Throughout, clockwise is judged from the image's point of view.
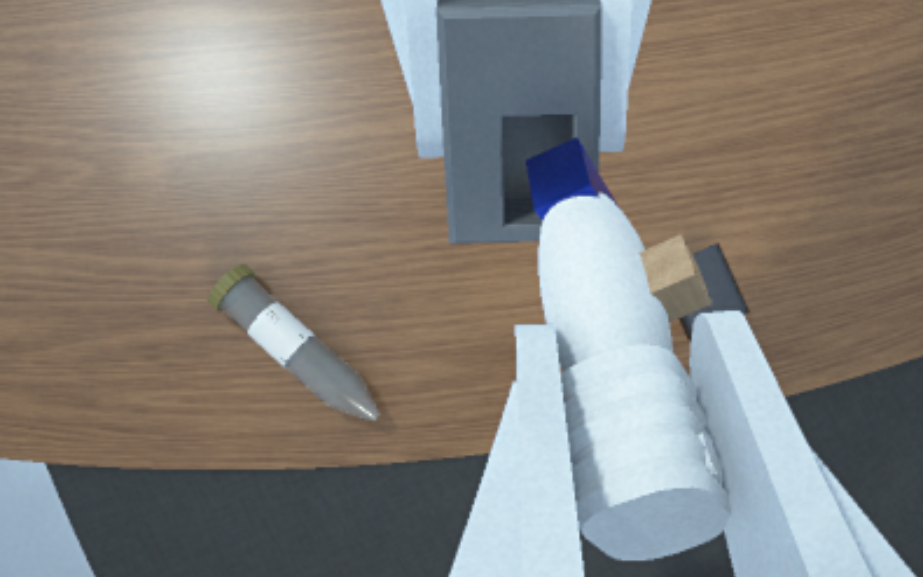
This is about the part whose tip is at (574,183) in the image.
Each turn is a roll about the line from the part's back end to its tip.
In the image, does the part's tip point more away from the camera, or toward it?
away

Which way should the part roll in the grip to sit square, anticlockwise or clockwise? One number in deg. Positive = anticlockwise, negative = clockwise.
-25
